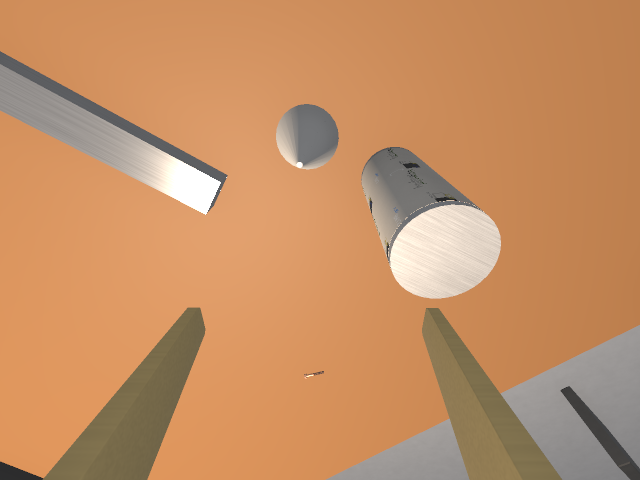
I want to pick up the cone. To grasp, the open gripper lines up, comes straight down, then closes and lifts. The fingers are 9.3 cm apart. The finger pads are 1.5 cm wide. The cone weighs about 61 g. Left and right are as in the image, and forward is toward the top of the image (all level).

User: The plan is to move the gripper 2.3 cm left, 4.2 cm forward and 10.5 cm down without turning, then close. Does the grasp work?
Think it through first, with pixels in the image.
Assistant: Open fingertips: (213, 160) and (353, 159)
Their height above the table: 6.0 cm
Way in: clear.
The fingers overlap it by 3.0 cm from their tips.
Width at the pads: 1.9 cm
Once gripped, the pads press on it about 15° from head-on.
Weight: about 61 g
Center of mass: (305, 143), 0.2 cm horizontally from the middle of where it's gripped
The pads can hold that.
Answer: Yes

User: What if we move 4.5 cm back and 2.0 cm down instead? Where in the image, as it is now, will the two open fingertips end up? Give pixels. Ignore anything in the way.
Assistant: (230, 355) and (400, 356)

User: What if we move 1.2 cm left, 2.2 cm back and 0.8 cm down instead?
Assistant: (191, 341) and (385, 342)

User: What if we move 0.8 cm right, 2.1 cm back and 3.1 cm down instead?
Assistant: (244, 308) and (416, 309)
